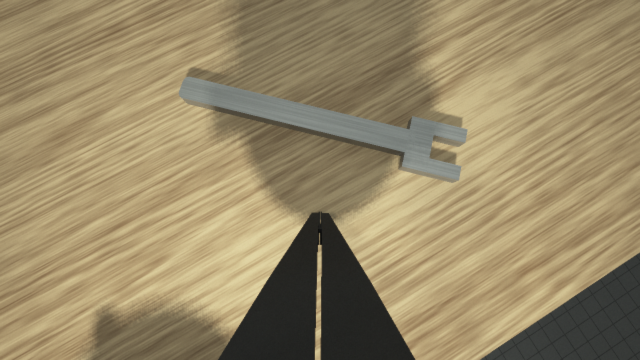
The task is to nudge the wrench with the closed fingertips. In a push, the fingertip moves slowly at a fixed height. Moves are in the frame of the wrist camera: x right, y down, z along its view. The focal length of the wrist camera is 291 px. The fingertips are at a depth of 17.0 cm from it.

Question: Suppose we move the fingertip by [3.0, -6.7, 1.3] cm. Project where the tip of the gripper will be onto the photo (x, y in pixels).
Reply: [368, 109]

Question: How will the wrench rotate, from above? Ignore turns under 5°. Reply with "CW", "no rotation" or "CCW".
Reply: CCW
